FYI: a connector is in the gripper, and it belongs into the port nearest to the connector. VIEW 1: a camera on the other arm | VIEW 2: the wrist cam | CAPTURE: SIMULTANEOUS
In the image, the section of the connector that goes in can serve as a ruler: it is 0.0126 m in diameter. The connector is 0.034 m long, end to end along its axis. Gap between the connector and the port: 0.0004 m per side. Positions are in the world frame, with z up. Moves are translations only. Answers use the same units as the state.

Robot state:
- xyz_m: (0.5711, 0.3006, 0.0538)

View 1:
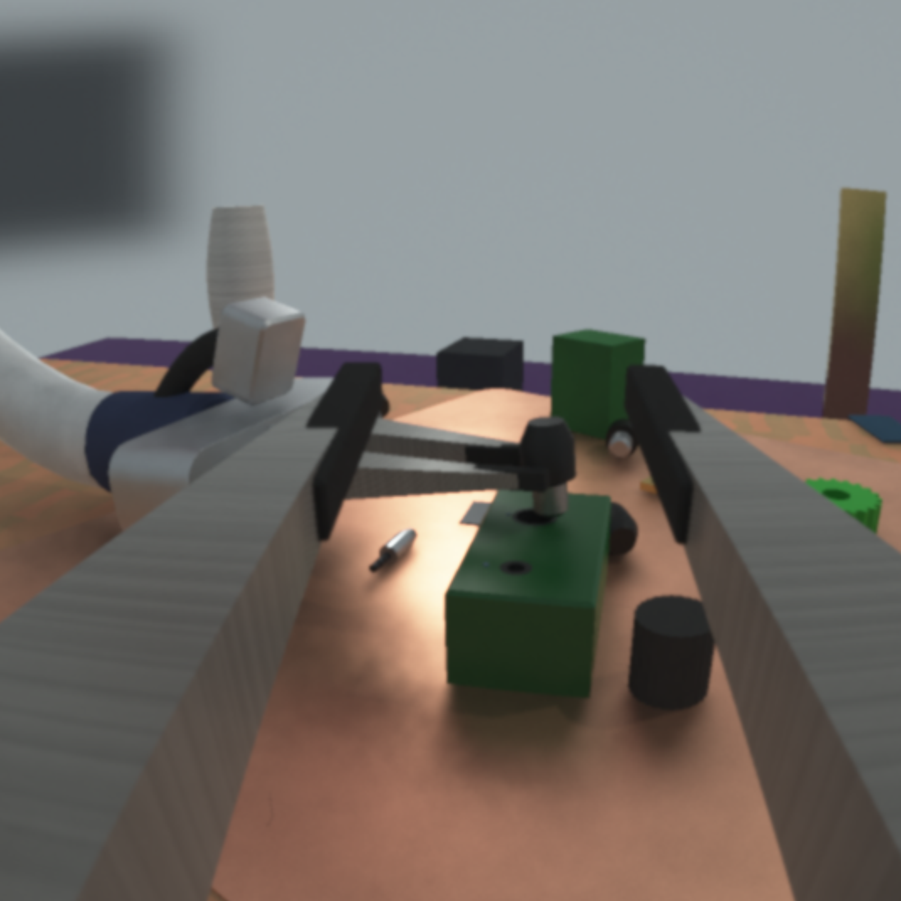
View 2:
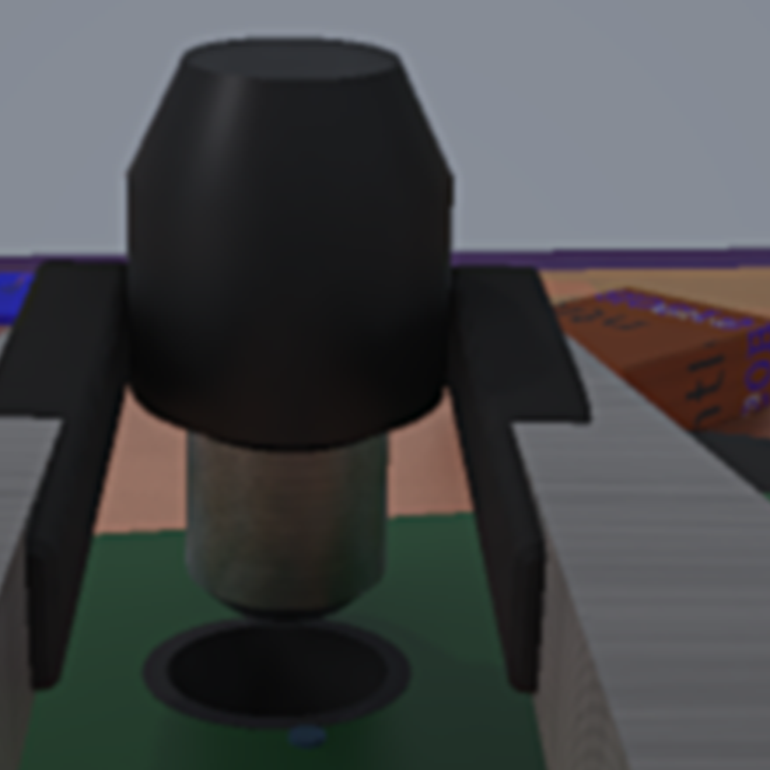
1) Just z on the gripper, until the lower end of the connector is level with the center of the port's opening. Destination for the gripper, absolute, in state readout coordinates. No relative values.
(0.5711, 0.3006, 0.0513)

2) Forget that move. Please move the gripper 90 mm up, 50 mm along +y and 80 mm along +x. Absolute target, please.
(0.6511, 0.3506, 0.1438)
